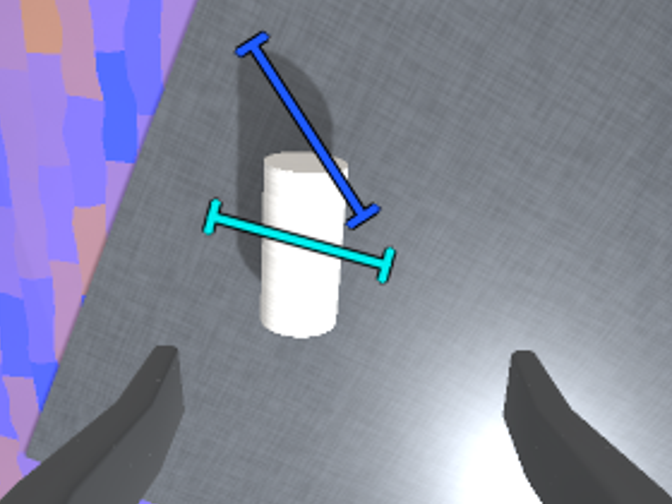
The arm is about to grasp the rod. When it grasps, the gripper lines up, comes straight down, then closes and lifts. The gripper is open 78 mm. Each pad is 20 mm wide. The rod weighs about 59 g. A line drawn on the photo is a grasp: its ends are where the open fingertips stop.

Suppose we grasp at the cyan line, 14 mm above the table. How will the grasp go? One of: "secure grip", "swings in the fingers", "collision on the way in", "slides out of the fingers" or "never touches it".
secure grip
